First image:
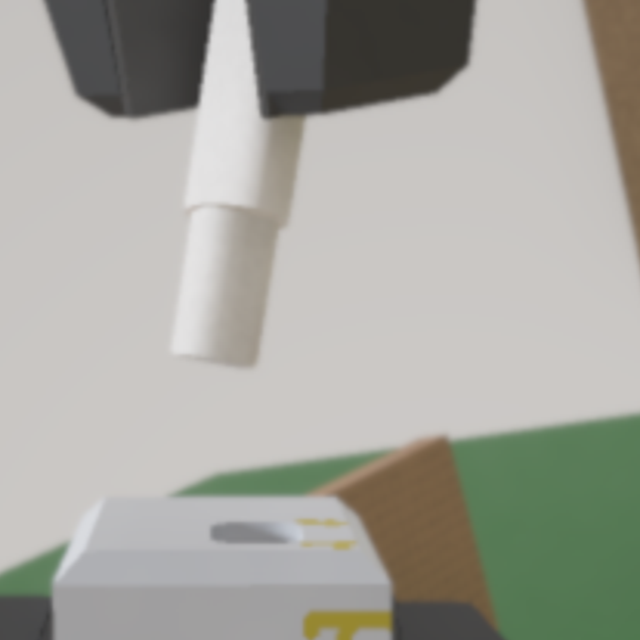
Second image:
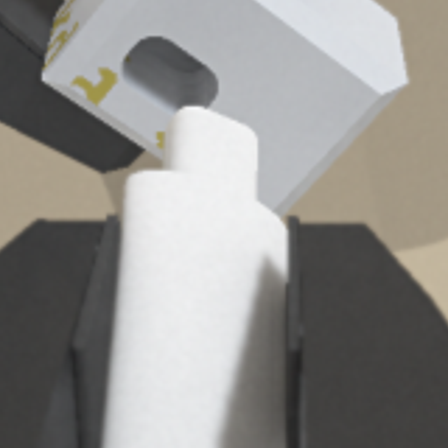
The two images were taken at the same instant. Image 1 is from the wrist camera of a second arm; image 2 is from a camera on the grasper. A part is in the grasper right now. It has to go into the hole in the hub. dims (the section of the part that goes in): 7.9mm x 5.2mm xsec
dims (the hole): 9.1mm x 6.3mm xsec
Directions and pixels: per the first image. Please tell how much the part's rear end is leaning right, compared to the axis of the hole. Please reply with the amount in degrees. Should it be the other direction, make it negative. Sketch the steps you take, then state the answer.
Tip at (213, 361)
10 mm back along its center line: (236, 211)
If it were straight, that would be at (210, 207)
The difference has a component of 26.1 px right
At about 15.04 px/mm, that's 26.1 / 15.04 = 1.7 mm
Its rear end leans asin(1.7 / 10) = 10° that way, so its tip points left
Answer: 10
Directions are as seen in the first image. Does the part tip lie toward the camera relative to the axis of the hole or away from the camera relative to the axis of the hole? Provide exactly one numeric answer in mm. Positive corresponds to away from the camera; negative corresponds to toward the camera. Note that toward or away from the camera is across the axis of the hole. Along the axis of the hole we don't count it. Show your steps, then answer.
The first image: tip at (213, 361), hole at (256, 532)
The second image: tip at (211, 135), hole at (170, 78)
Let g be the gap along the axis, d the offset away from the first image's camera, and s the offset to the right in the first image
s ≈ -2.7 mm
In the first image it looks 11.6 mm out along the axis: 0.99 g + 0.17 d = 11.6
In the second image it looks 3.9 mm across the axis (right is positive): 0.84 d - 0.54 s = 3.9
Solving: g = 11.2 mm, d = 2.9 mm
Answer: 2.9
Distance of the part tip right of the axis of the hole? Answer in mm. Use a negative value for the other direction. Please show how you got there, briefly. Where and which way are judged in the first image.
Tip at (213, 361), hole at (256, 532)
Gap along the axis ≈ 11.2 mm
Pushed straight in, it lands at (216, 525)
Its miss has a component of 39.7 px left
Scale that way ≈ 14.5 px/mm
Offset = 39.7 / 14.5 = 2.7 mm
Answer: -2.7
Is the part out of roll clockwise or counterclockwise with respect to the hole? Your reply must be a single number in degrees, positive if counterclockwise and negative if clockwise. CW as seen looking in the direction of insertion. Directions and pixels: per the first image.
11
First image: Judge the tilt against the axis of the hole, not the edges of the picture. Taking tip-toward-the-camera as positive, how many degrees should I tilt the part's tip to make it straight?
-7 degrees
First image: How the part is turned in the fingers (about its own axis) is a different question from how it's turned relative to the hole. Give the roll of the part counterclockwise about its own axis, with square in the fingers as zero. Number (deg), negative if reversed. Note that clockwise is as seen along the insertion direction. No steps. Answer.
-28
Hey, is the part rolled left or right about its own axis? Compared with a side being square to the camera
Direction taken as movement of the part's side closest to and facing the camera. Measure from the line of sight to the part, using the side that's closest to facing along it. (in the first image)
Right
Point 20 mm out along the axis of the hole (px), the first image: (252, 227)
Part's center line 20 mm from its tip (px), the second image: (203, 302)
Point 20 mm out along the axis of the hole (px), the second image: (162, 190)
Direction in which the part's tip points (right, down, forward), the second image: [-0.05, -0.77, 0.63]
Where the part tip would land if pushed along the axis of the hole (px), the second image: (213, 75)
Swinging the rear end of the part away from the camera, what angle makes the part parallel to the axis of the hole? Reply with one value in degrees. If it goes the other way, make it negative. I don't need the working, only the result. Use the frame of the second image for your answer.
-12
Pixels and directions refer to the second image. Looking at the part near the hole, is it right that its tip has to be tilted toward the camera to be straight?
No
